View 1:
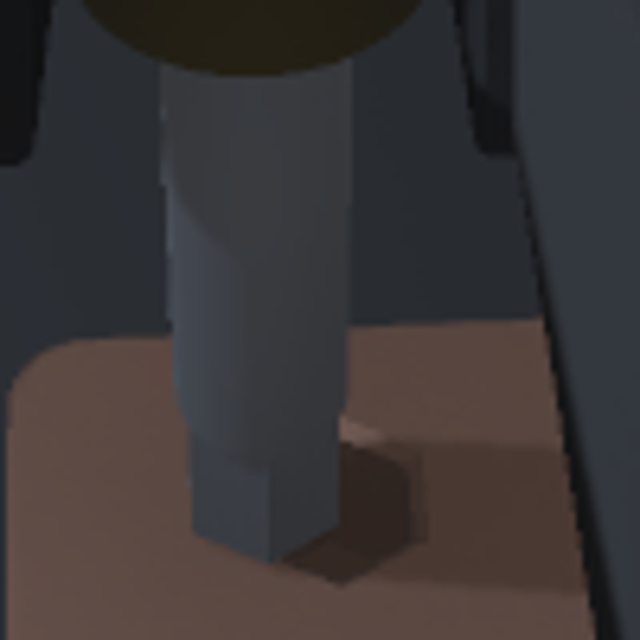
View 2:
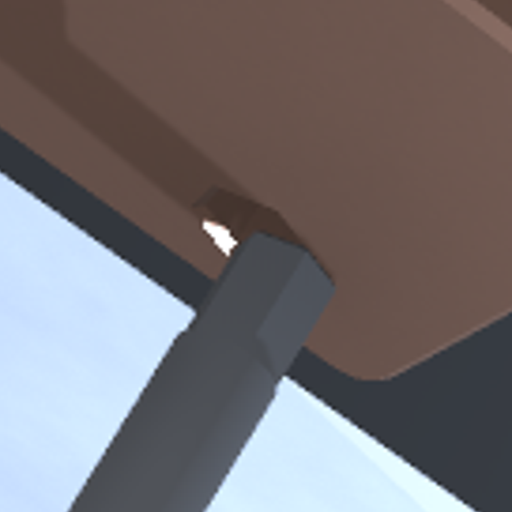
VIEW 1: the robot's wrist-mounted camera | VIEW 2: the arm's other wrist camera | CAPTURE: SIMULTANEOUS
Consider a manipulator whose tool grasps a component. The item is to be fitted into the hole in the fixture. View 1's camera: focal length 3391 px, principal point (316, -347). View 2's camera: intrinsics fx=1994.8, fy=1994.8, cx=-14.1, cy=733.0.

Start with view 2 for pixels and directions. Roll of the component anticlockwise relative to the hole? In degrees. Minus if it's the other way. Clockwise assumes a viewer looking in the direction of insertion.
1

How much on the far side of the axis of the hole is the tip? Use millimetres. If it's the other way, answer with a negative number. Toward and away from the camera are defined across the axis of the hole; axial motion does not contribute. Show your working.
View 2: tip at (288, 263), hole at (251, 233)
View 1: tip at (264, 498), hole at (335, 497)
Let g be the gap along the axis, d the offset away from view 2's camera, and s the offset to the right in view 2
s ≈ 3.8 mm
In view 2 it looks 0.4 mm out along the axis: 0.9 g + 0.43 d - 0.01 s = 0.4
In view 1 it looks -0.1 mm out along the axis: 0.57 g + 0.8 d - 0.18 s = -0.1
Solving: g = 0.2 mm, d = 0.6 mm
So: 0.6

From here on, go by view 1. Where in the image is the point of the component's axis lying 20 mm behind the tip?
(259, 262)

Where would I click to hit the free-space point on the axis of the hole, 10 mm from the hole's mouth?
(335, 383)

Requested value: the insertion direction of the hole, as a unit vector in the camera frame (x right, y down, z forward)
[0.00, 0.75, 0.66]

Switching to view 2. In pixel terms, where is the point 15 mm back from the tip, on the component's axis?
(194, 418)

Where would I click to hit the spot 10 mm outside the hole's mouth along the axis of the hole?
(187, 335)

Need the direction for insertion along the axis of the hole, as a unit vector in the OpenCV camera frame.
[0.52, -0.84, 0.17]

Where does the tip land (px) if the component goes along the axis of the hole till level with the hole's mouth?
(289, 261)

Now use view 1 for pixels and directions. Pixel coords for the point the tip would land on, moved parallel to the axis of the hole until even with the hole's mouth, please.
(264, 500)
